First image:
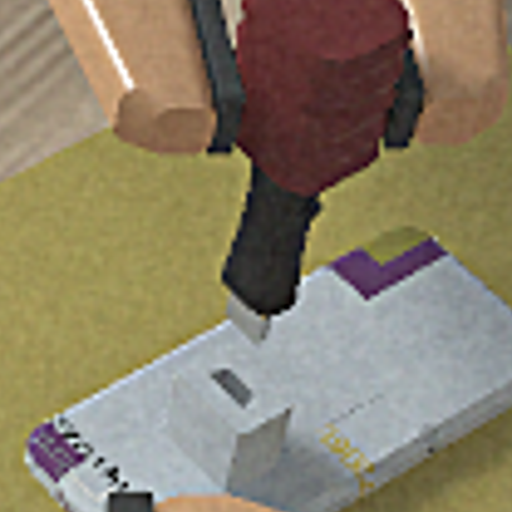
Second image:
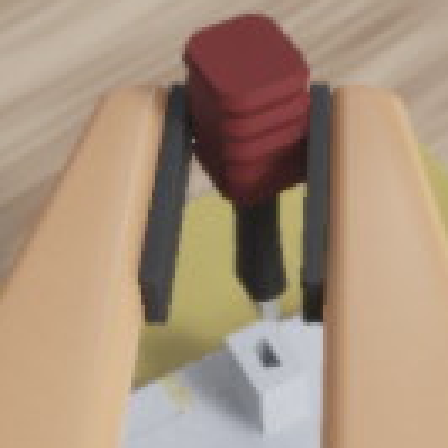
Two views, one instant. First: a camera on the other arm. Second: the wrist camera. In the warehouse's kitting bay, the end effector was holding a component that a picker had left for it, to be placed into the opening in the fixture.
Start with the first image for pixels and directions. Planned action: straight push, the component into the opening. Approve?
Yes. It's lined up and straight, so slide it straight in.
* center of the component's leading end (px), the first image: (248, 327)
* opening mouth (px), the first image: (234, 385)
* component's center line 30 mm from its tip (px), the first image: (314, 65)
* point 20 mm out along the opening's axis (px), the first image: (274, 225)
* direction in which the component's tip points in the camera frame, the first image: [-0.02, 0.64, 0.77]
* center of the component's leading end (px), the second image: (263, 309)
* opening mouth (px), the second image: (265, 354)
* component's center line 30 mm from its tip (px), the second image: (248, 103)
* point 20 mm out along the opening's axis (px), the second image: (257, 232)
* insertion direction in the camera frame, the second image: [0.00, 0.78, 0.62]
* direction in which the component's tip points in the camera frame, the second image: [0.00, 0.78, 0.62]
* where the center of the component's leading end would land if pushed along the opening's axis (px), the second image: (266, 354)
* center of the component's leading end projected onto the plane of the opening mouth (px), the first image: (233, 386)
